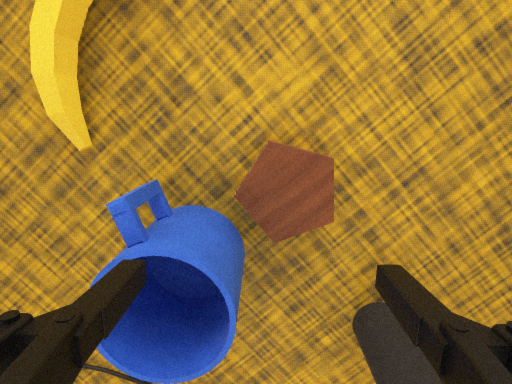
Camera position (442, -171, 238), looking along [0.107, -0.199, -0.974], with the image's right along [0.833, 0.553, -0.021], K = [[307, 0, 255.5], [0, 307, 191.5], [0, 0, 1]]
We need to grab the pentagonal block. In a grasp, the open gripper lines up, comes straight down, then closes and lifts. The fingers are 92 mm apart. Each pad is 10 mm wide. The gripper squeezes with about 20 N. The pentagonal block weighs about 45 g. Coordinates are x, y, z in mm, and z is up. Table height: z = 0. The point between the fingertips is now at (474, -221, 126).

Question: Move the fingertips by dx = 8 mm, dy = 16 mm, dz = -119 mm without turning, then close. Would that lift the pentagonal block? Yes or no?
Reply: Yes

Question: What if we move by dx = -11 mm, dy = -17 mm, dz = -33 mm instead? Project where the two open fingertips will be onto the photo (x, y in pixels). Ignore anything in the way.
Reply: (135, 255) and (314, 259)

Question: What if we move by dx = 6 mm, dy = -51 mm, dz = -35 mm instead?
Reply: (133, 316) and (301, 320)

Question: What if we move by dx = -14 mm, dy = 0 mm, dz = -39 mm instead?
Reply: (151, 221) and (327, 224)

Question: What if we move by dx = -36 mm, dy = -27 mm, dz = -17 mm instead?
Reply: (63, 258) and (263, 262)
